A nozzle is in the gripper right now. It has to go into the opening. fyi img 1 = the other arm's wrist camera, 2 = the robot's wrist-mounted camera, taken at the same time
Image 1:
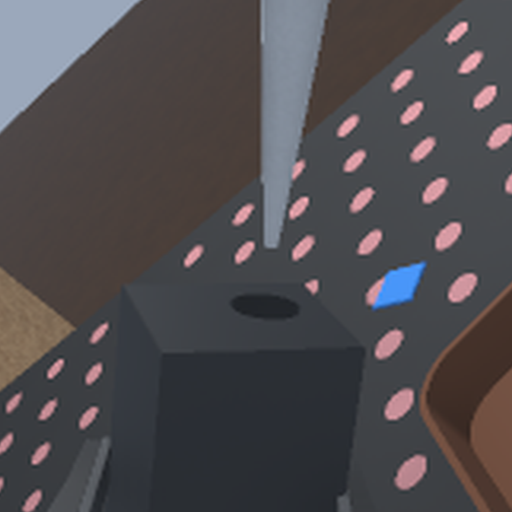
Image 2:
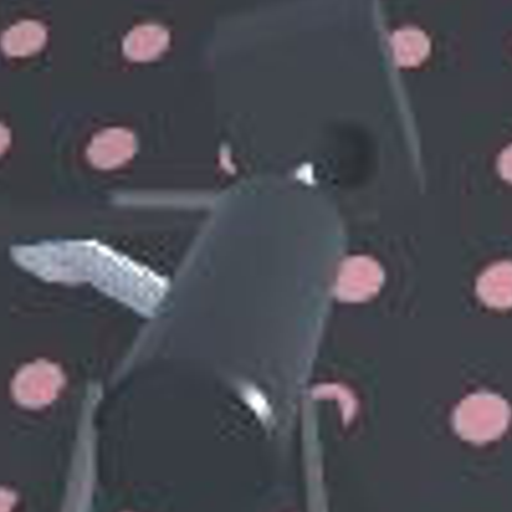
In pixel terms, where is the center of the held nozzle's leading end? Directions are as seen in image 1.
(270, 245)
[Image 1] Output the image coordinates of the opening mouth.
(265, 306)
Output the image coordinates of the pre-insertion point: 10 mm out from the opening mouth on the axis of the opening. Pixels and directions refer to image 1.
(272, 236)
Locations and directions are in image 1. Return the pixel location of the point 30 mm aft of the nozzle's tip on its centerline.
(292, 18)
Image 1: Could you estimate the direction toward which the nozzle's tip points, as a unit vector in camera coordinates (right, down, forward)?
[-0.08, 0.97, 0.22]
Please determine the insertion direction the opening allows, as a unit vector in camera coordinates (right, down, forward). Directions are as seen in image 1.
[-0.08, 0.98, 0.16]
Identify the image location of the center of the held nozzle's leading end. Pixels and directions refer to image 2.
(306, 170)
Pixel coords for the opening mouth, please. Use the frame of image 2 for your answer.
(343, 156)
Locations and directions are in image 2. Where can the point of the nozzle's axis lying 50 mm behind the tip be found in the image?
(262, 271)
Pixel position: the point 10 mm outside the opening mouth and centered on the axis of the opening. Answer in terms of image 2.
(342, 173)
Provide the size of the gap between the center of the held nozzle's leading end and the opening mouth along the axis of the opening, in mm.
10.3 mm
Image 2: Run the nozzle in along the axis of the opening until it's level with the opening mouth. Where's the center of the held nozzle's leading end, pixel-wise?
(308, 153)
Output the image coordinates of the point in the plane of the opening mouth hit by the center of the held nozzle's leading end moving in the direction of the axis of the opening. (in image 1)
(262, 318)
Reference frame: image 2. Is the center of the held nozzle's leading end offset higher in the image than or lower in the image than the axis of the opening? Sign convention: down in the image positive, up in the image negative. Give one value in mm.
-0.5
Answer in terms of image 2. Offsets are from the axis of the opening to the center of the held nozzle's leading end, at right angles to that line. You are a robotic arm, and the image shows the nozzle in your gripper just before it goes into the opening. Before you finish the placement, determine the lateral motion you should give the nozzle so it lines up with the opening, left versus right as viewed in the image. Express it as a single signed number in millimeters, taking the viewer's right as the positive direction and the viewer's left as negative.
+4.8 mm
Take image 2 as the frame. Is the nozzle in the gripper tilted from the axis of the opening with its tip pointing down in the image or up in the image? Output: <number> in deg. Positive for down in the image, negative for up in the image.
0
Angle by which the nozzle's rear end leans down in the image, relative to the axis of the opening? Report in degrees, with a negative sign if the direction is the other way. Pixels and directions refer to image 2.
0
